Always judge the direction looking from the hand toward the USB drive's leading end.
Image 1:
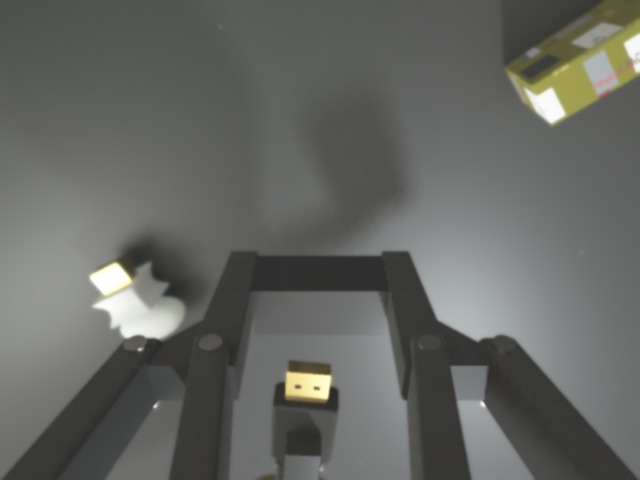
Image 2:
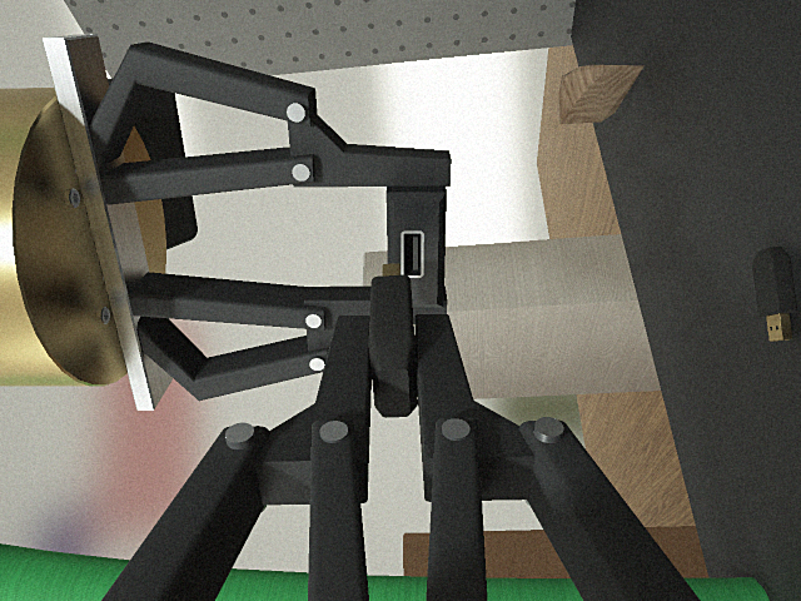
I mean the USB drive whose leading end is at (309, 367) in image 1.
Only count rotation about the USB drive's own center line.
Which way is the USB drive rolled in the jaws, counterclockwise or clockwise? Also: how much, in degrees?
Counterclockwise, 2°

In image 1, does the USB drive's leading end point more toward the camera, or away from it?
Toward
